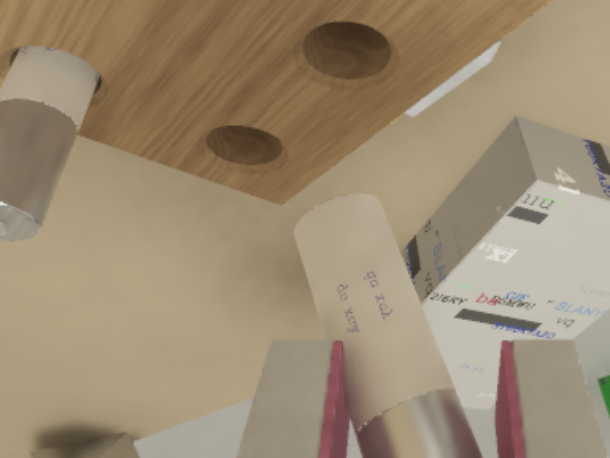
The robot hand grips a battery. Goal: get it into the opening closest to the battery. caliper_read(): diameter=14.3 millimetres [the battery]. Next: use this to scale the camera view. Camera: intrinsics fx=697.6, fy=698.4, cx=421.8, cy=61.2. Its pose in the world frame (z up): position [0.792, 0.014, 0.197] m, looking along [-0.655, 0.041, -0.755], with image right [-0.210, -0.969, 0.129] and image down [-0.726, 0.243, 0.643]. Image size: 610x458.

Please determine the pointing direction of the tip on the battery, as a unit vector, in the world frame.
[0.22, 0.21, -0.95]
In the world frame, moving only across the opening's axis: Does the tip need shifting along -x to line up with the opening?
no
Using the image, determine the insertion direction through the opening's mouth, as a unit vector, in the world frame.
[0.13, -0.16, -0.98]
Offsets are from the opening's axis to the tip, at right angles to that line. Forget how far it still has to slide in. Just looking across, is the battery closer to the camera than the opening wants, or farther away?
farther away
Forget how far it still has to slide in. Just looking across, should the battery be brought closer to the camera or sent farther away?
closer
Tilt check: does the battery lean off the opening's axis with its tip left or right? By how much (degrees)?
22 degrees left
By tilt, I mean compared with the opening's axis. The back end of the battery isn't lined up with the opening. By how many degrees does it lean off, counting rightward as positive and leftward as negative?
+22°
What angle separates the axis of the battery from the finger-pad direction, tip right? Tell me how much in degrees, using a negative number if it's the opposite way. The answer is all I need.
-22
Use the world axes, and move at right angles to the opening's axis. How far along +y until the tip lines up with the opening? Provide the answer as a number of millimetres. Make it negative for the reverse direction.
-1
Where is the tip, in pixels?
(337, 217)
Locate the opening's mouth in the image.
(346, 57)
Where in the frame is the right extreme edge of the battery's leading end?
(379, 205)
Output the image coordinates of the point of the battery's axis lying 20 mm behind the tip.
(380, 337)
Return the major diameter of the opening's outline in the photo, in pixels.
89
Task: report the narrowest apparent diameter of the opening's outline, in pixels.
57
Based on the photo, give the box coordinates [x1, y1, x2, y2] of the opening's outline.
[301, 27, 391, 85]
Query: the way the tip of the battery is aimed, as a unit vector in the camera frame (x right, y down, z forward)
[-0.37, -0.72, 0.59]
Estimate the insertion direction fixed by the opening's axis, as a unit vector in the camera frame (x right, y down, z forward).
[0.00, -0.76, 0.64]
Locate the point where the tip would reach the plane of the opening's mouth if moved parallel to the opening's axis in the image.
(349, 78)
